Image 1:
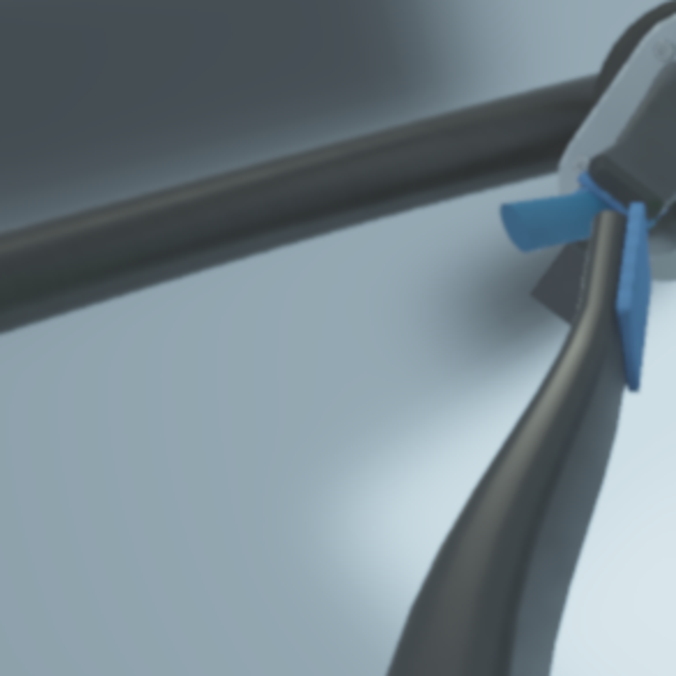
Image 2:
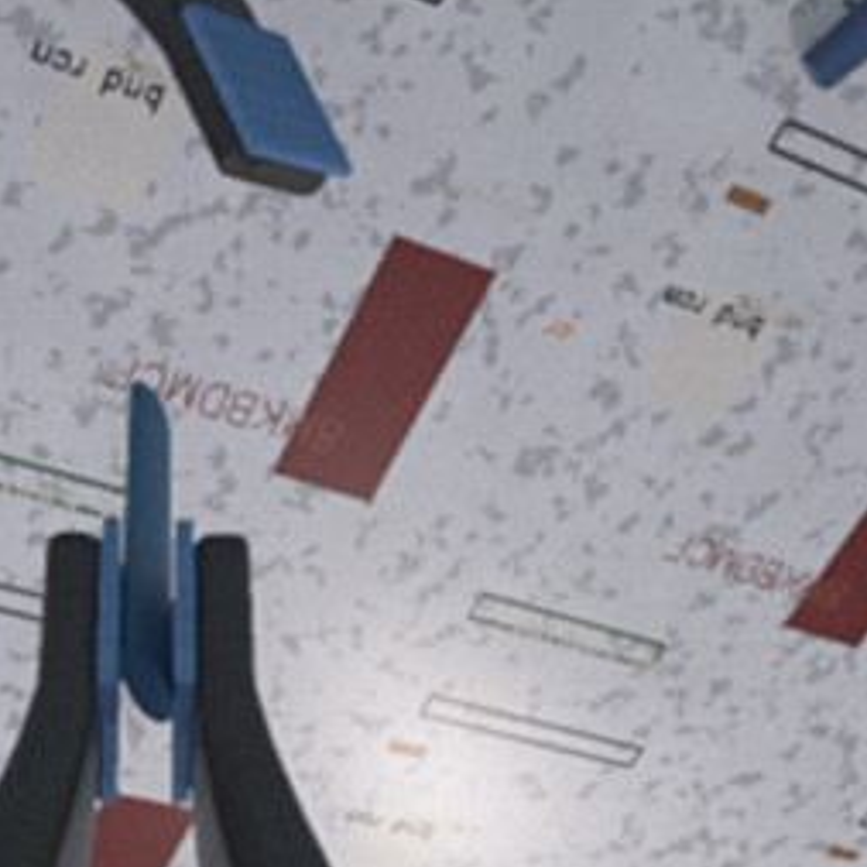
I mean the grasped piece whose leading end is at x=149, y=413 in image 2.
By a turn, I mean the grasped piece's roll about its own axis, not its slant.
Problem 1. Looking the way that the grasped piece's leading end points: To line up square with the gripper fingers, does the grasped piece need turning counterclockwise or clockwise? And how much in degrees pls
Clockwise, 24°

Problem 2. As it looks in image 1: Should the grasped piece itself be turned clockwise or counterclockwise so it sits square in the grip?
Counterclockwise
